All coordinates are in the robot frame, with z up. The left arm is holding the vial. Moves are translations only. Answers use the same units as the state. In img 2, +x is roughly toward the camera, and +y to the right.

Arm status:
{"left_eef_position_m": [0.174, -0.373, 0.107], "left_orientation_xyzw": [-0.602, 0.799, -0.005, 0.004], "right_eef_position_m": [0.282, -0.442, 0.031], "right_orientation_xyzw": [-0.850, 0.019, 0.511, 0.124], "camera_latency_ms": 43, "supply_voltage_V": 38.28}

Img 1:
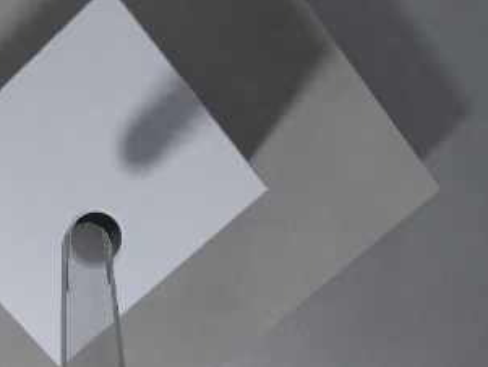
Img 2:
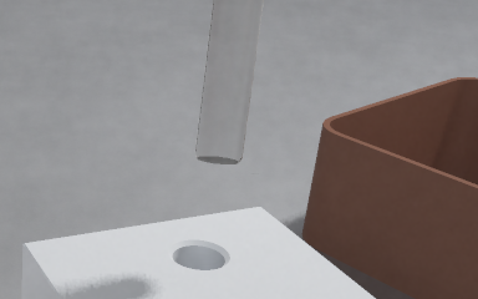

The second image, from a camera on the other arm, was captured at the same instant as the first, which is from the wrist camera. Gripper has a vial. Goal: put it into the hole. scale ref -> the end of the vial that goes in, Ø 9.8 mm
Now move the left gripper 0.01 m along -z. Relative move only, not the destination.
[0.000, 0.000, -0.010]
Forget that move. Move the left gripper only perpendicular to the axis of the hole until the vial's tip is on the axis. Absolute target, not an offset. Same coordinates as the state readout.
[0.171, -0.374, 0.107]
